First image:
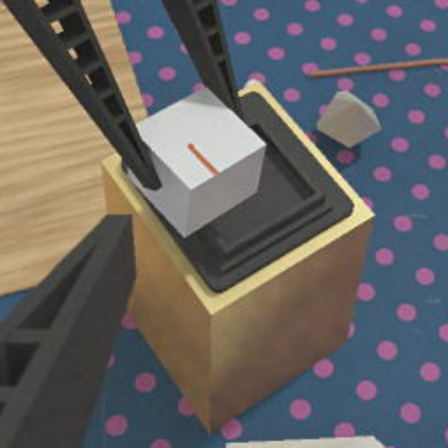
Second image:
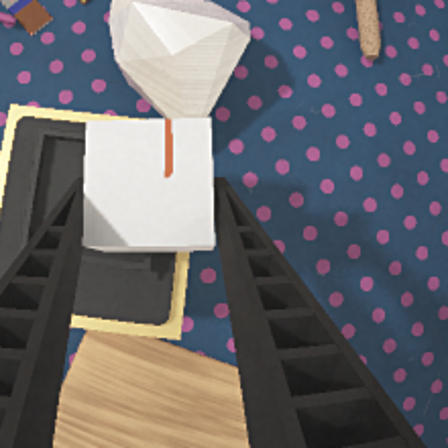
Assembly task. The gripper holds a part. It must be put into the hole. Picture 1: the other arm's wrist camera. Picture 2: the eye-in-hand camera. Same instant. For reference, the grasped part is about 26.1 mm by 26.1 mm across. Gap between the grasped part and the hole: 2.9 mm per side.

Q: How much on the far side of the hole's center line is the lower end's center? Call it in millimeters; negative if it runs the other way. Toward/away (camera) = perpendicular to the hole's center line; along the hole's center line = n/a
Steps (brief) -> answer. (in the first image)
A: Lower end at (192, 184), hole at (242, 181)
Gap along the axis ≈ 12.9 mm
Pushed straight in, it lands at (192, 208)
Its miss has a component of 27.8 px nearer to the camera
Scale that way ≈ 2.82 px/mm
Offset = 27.8 / 2.82 = 9.9 mm
So: -9.9
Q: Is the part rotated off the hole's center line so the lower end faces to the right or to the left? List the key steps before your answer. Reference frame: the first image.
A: Lower end at (192, 184)
20 mm back along its center line: (198, 140)
If it were straight, that would be at (192, 143)
The difference has a component of 6.2 px to the right
At about 3.71 px/mm, that's 6.2 / 3.71 = 1.7 mm
Its back end leans asin(1.7 / 20) = 5° that way, so its lower end points to the left
So: Left
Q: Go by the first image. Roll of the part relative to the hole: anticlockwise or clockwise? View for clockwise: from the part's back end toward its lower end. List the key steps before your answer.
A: Across its lower end, its midline runs from (155, 206) to (227, 163)
Matched to the hole, that would run from (152, 203) to (230, 166)
So it's rolled about 6° anticlockwise
So: Anticlockwise
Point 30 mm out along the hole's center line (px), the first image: (245, 121)
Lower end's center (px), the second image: (157, 198)
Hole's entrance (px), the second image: (91, 197)
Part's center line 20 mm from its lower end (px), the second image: (148, 183)
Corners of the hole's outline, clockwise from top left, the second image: (44, 134), (156, 147), (143, 263), (26, 247)
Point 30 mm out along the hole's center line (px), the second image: (75, 176)
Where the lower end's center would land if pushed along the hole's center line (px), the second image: (156, 204)
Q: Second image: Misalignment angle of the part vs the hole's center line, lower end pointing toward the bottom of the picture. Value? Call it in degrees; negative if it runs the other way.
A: 0
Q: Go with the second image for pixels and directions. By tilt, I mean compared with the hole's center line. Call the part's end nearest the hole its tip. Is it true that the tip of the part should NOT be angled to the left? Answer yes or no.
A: no
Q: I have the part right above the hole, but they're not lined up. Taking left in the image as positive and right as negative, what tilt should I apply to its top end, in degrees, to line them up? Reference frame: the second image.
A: -6°
